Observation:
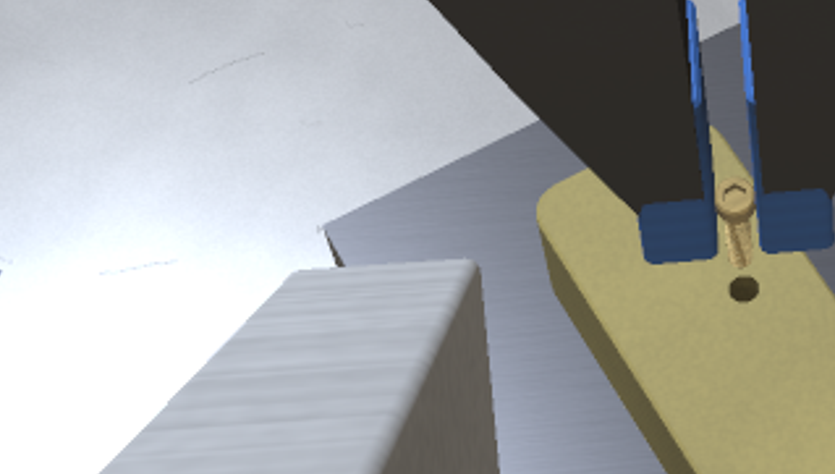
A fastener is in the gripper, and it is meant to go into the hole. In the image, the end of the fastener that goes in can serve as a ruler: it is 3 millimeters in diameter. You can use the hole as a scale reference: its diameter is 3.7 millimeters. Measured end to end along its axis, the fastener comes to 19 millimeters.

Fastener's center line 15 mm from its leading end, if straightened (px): [733, 186]
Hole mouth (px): [744, 289]

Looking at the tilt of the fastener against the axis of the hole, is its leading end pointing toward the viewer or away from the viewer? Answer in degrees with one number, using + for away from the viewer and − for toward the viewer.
11.0

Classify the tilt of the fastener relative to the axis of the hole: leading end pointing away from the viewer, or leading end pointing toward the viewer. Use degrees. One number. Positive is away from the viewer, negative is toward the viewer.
11.0
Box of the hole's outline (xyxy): [728, 275, 759, 302]
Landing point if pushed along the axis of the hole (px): [743, 281]

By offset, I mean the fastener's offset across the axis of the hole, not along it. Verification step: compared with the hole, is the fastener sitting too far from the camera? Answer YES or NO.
YES

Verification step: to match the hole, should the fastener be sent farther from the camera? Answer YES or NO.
NO
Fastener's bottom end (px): [740, 256]
